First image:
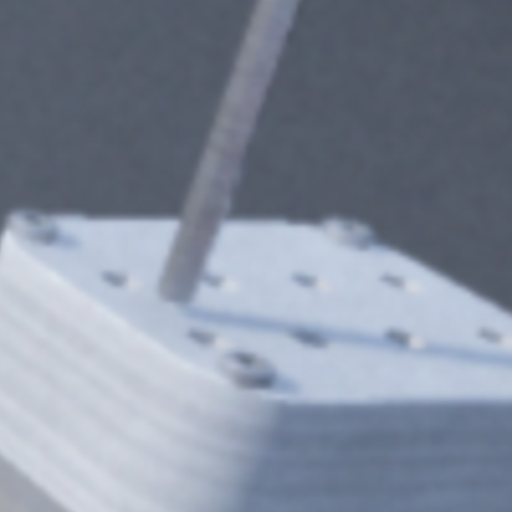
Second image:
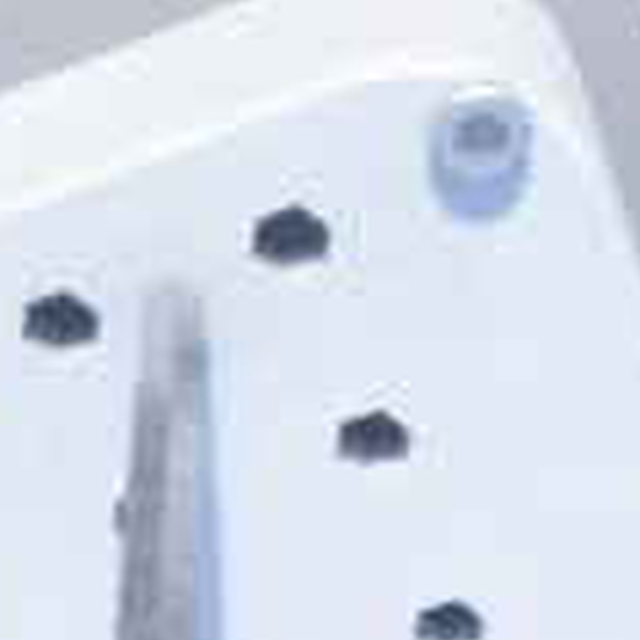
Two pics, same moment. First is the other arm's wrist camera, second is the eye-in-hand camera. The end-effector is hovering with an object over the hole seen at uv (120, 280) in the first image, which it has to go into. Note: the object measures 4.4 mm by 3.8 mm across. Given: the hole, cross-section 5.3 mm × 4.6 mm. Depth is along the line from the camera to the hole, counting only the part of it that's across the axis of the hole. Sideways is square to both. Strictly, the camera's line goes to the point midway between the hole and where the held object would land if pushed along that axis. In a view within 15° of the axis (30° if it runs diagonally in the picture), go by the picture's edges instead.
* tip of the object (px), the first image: (174, 298)
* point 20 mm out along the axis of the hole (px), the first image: (181, 114)
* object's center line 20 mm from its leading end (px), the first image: (236, 126)
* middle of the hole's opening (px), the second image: (290, 245)
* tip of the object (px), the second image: (172, 306)
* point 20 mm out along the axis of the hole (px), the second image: (288, 388)
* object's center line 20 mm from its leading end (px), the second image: (164, 453)
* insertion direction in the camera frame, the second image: [0.05, -0.53, 0.85]
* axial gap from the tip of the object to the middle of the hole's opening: 1.4 mm
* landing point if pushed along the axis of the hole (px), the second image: (173, 297)
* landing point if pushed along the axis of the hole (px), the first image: (169, 310)
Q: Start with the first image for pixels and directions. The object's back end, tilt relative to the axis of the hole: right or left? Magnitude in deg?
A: 1° left
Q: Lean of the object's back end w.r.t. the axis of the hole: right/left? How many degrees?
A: 1° left
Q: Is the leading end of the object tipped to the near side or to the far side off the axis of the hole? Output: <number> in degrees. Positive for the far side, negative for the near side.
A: -1
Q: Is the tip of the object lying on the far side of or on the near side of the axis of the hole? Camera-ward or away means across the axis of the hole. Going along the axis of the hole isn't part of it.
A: near side
